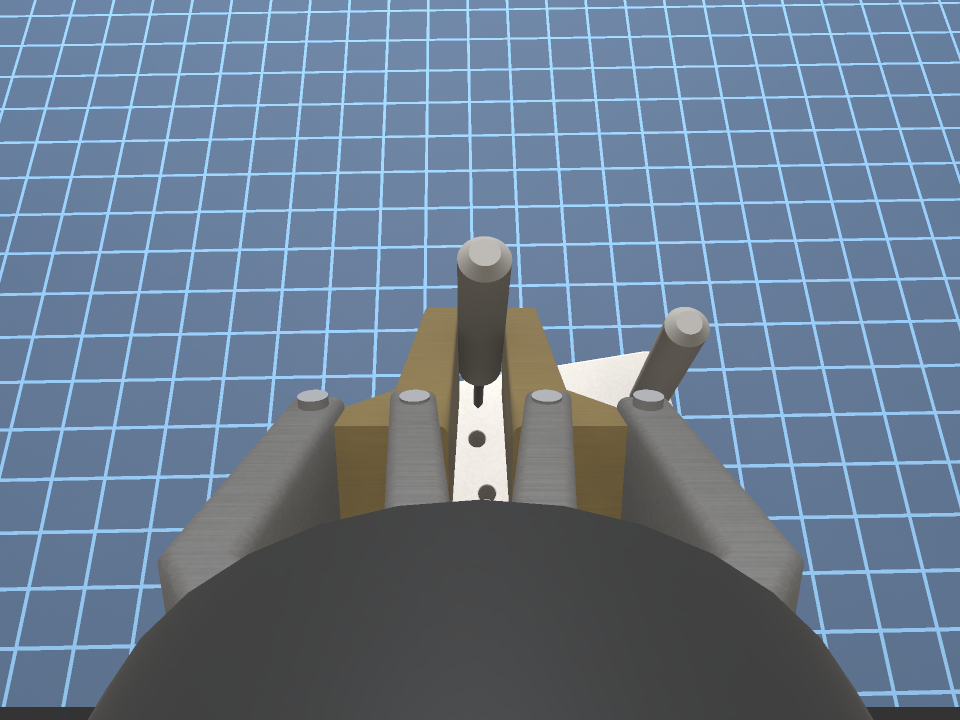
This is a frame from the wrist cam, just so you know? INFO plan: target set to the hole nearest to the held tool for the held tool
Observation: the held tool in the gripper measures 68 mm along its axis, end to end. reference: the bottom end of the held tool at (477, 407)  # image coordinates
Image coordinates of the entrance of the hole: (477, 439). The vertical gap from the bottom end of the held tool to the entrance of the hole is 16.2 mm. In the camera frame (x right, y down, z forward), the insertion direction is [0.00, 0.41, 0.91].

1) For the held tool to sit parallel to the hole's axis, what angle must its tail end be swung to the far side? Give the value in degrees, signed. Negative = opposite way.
-2
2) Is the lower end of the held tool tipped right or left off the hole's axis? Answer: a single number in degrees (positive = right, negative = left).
-1
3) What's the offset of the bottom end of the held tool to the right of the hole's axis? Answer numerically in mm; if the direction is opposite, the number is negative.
0.3
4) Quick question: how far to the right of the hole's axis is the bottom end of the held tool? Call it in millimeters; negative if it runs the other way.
0.3
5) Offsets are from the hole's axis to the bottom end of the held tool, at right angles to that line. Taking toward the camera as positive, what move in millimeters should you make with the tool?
2.8 mm
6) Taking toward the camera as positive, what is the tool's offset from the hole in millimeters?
-2.8 mm
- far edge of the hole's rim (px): (477, 430)
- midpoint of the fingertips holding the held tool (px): (480, 353)
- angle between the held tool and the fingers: 47°
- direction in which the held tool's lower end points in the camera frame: [-0.02, 0.44, 0.90]
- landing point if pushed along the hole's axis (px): (478, 429)
